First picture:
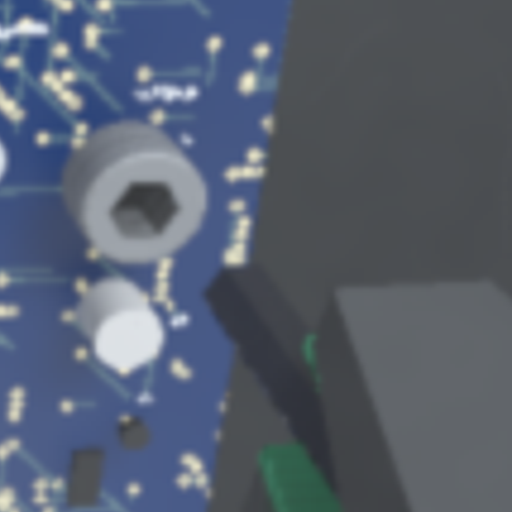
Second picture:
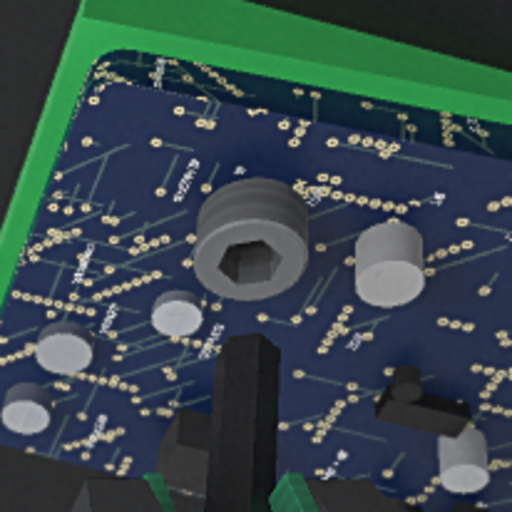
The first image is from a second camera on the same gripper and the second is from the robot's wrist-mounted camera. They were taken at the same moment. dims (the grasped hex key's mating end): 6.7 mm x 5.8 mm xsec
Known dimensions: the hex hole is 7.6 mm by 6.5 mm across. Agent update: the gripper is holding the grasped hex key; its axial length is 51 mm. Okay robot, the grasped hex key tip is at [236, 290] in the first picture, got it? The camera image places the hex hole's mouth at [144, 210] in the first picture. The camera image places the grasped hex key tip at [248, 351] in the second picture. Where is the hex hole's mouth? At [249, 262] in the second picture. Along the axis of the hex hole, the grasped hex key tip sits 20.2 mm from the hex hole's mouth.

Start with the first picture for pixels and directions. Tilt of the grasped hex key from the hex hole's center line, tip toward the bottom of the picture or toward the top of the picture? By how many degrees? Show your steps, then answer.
Tip at [236, 290]
20 mm back along its center line: [310, 394]
If it were straight, that would be at [313, 393]
The difference has a component of 0.7 px toward the bottom of the picture
At about 10.39 px/mm, that's 0.7 / 10.39 = 0.1 mm
Its rear end leans asin(0.1 / 20) = 0° that way
Answer: 0 deg
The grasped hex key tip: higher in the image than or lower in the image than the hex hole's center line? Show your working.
Tip at [236, 290], hex hole at [144, 210]
Gap along the axis ≈ 20.2 mm
Pushed straight in, it lands at [172, 204]
Its miss has a component of 6.6 px toward the top of the picture
Scale that way ≈ 8.84 px/mm
Offset = 6.6 / 8.84 = 0.7 mm
Answer: higher
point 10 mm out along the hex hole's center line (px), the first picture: [173, 250]
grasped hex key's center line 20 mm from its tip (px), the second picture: [240, 475]
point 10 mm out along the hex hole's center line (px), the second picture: [246, 313]
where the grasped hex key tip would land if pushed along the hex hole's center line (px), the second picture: [254, 244]
